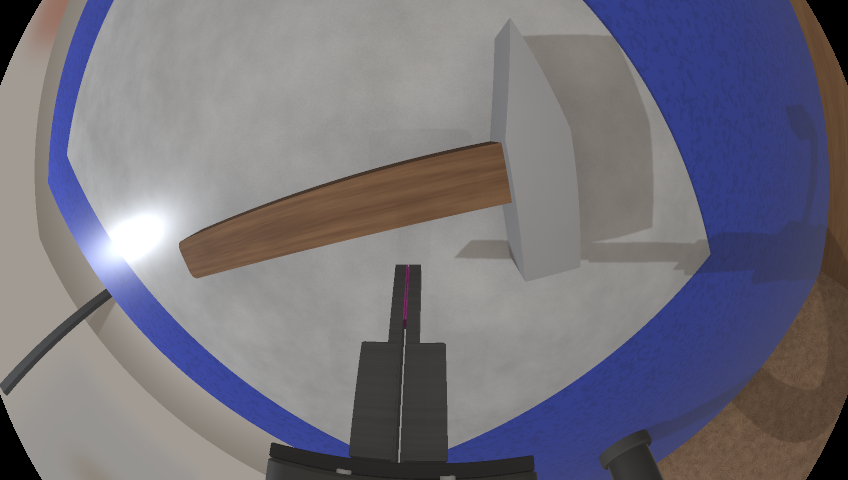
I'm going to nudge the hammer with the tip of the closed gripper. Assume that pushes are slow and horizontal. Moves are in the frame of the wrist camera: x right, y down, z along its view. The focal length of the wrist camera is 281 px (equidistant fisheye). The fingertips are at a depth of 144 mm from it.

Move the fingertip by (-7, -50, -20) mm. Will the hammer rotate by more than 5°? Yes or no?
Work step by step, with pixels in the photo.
The push goes from (408, 270) to (392, 165).
In the photo, it goes mostly up.
The center of mass is at (510, 176).
The push's line passes left of the center of mass.
Pushing up, left of the center of mass, turns it clockwise.
Answer: Yes
